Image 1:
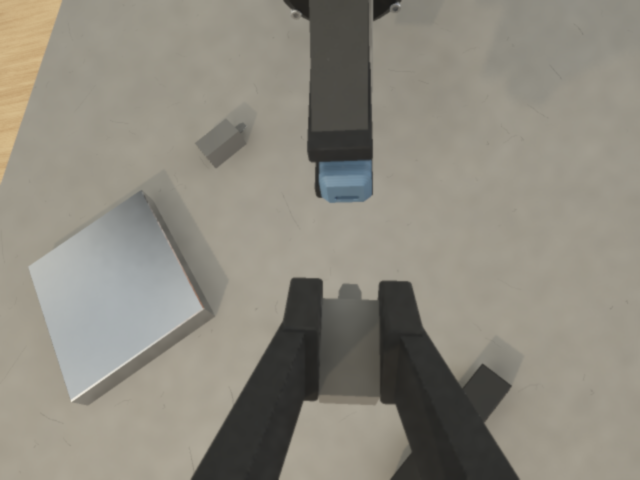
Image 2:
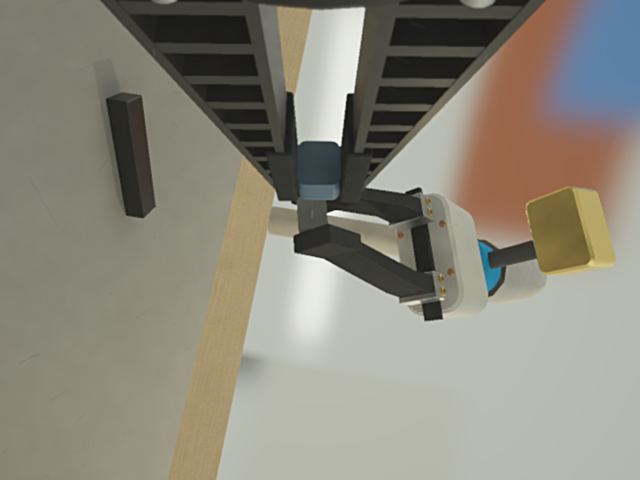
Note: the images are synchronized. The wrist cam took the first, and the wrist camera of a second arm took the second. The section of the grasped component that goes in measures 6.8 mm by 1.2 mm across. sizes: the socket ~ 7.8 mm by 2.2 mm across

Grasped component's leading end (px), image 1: (350, 284)
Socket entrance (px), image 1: (347, 198)
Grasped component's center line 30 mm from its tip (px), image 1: (348, 387)
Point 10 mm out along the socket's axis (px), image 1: (347, 225)
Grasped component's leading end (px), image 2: (311, 206)
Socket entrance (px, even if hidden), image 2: (313, 181)
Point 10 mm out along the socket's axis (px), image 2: (314, 191)
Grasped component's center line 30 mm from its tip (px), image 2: (313, 227)
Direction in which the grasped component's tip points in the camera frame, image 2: [-0.01, -0.29, -0.96]
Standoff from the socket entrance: 29.0 mm
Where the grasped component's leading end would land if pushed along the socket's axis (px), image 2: (309, 179)
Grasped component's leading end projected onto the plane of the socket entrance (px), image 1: (349, 200)
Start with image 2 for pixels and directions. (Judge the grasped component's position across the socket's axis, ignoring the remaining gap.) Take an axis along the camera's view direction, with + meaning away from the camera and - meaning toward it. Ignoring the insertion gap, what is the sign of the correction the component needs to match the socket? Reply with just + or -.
-
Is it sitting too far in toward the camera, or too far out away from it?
Too far out away from it
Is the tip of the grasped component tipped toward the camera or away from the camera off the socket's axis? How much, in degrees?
Away, 0.9°
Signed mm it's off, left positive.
1.6 mm
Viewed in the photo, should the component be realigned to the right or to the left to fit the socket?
Right
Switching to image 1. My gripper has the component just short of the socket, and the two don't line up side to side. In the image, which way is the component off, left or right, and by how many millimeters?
Right, 0.9 mm
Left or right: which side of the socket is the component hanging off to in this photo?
right
